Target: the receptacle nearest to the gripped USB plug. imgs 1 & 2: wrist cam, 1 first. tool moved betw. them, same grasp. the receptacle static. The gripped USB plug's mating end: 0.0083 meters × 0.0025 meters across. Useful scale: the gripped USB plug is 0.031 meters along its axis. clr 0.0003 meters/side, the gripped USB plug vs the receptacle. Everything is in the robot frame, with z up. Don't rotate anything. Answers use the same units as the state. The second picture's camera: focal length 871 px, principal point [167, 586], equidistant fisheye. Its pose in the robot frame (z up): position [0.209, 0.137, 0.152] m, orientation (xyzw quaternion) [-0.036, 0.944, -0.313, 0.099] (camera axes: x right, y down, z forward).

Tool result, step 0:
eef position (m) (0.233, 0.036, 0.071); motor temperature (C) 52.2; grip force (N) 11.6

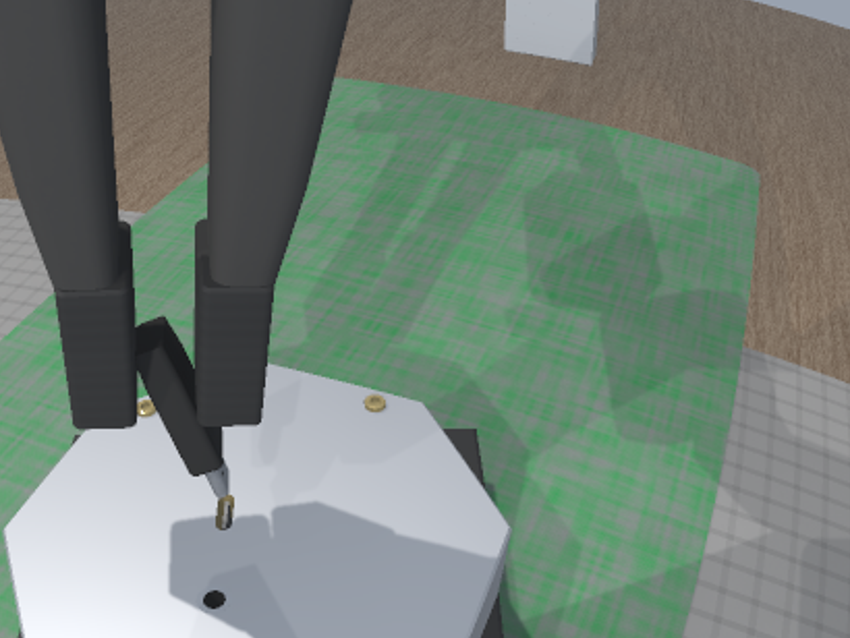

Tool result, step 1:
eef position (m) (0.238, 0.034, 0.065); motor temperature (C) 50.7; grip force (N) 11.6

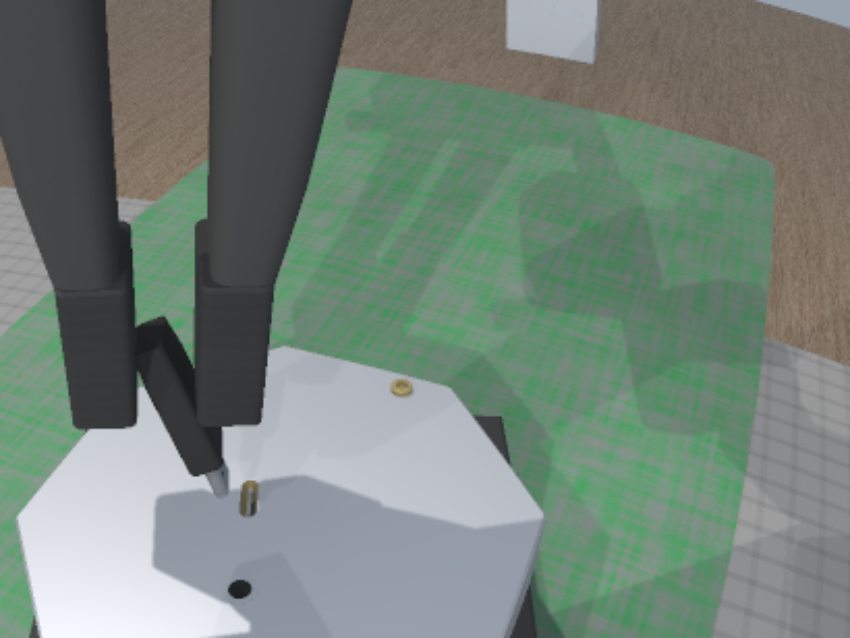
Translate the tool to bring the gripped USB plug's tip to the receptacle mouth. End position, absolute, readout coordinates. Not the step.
(0.234, 0.031, 0.058)
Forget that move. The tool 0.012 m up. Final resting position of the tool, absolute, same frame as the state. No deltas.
(0.238, 0.034, 0.077)
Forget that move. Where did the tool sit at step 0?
(0.233, 0.036, 0.071)
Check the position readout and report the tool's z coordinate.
0.065
